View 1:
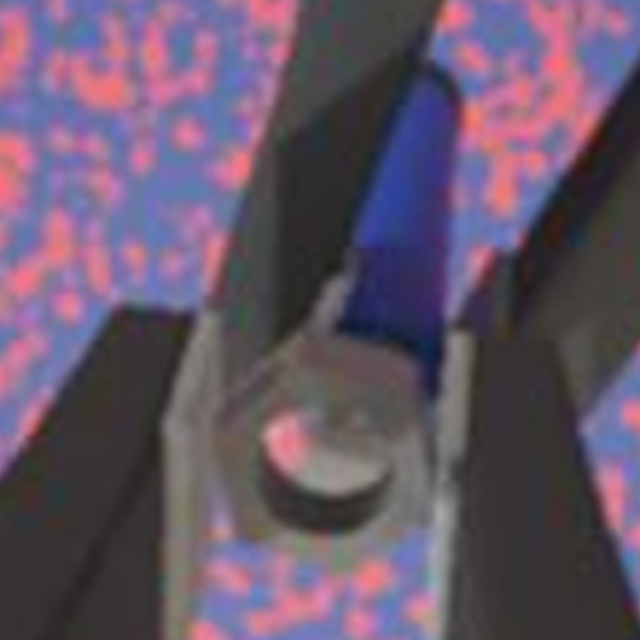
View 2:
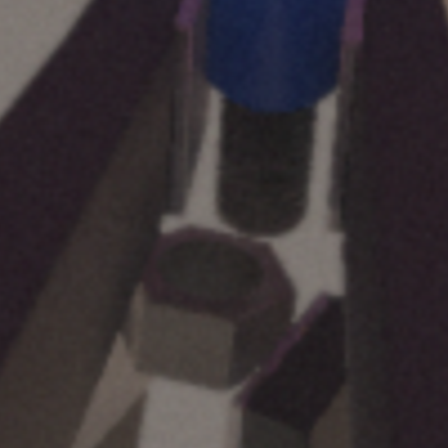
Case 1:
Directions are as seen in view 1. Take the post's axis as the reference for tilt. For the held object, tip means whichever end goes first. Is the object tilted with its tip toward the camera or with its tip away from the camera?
It's tilted 9° with its tip away from the camera.
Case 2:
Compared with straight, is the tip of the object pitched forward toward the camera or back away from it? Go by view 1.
The tip is pitched back away from the camera.
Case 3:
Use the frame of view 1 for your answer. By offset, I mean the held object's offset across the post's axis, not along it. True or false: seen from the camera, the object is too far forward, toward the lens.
True
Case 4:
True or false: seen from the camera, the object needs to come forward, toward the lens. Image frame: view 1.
False
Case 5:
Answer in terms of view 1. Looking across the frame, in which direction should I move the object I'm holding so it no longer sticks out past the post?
To the right.
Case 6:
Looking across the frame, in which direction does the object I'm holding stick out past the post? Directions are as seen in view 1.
To the left.
